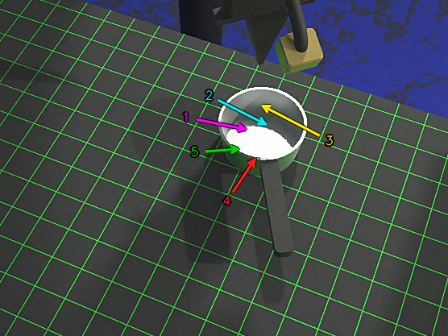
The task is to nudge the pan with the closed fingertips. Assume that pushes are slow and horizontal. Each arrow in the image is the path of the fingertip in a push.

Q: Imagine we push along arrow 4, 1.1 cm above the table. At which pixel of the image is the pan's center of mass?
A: (262, 142)

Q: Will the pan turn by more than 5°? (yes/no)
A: no
